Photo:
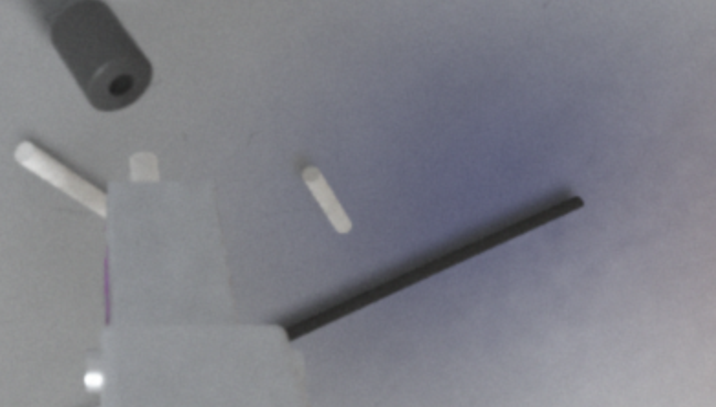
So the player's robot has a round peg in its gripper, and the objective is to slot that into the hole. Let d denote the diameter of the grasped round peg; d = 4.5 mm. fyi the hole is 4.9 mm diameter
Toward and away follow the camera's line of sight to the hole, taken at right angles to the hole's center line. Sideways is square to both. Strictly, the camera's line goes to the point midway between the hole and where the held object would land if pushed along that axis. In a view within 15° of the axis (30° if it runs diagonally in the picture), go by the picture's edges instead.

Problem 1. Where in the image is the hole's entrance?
(121, 85)
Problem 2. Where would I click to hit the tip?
(143, 160)
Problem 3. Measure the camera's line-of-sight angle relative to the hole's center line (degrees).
49 degrees
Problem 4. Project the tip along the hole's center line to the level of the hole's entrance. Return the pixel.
(109, 108)
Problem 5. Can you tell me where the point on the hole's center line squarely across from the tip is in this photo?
(157, 136)
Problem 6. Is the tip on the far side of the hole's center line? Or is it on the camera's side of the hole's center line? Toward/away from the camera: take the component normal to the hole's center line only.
Far side
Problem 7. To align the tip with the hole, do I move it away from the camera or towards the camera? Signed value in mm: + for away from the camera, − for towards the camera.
-3.2
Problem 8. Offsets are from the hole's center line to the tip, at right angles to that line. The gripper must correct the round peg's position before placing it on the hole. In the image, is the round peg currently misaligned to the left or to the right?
To the left
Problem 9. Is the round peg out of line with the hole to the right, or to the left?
left
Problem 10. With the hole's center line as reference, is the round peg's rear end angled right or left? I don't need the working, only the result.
Left
